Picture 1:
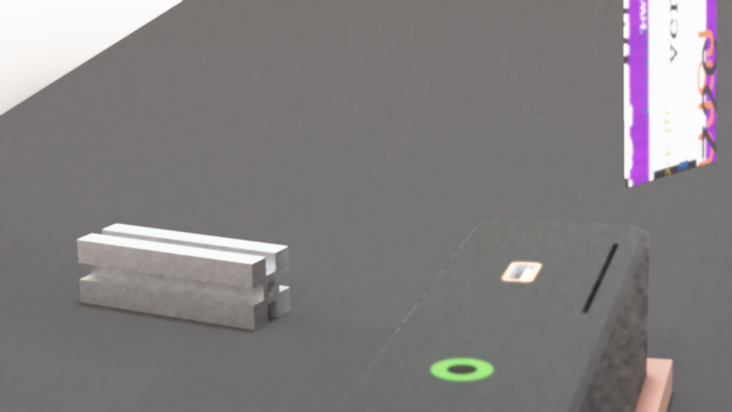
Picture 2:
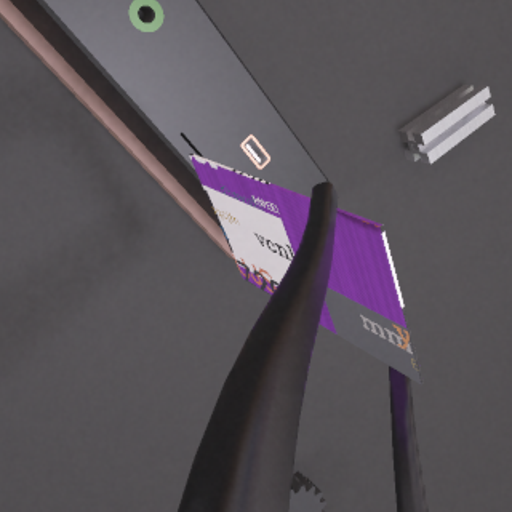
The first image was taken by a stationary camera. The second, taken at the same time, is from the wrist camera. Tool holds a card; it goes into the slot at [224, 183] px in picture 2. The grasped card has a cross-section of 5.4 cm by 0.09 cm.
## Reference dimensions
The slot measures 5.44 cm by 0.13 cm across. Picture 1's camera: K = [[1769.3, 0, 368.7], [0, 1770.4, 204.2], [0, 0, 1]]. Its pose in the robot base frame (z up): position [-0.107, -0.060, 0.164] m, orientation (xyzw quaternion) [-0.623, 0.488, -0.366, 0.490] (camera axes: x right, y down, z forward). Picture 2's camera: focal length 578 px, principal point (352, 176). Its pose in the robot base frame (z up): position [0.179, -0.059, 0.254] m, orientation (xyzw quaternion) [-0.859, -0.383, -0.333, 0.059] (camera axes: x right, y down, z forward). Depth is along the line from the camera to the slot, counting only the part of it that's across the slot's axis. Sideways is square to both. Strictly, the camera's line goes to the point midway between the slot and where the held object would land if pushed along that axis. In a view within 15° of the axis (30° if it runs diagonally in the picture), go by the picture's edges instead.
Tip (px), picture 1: (673, 173)
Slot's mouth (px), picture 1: (601, 276)
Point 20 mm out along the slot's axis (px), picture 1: (602, 190)
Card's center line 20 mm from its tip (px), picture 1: (673, 82)
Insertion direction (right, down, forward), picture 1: [0.02, 0.97, 0.25]
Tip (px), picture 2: (218, 219)
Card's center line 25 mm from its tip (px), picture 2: (260, 240)
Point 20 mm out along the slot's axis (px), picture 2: (249, 192)
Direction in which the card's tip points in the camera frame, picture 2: [-0.69, -0.21, 0.69]
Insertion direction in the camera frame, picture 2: [-0.62, -0.15, 0.77]
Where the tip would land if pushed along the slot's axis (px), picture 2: (189, 205)
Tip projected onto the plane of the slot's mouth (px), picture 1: (671, 285)

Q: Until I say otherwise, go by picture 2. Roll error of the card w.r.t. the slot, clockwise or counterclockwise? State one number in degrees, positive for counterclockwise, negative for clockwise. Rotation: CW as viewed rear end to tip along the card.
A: -15

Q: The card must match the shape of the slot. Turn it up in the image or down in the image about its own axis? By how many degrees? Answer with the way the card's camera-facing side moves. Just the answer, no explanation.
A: 15° down

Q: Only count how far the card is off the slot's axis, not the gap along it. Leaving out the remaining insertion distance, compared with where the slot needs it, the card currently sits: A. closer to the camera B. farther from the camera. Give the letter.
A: A

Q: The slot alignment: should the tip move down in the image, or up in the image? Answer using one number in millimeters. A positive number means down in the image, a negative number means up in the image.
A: -13.2

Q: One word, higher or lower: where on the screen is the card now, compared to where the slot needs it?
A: lower

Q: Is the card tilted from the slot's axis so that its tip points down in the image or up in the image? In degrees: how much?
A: 1° up

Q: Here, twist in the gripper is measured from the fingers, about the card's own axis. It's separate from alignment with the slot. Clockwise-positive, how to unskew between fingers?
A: -2°

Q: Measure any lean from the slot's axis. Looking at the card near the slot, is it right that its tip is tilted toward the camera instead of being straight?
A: Yes

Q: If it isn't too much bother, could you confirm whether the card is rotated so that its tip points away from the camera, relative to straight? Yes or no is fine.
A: No

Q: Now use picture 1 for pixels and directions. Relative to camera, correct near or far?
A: Far
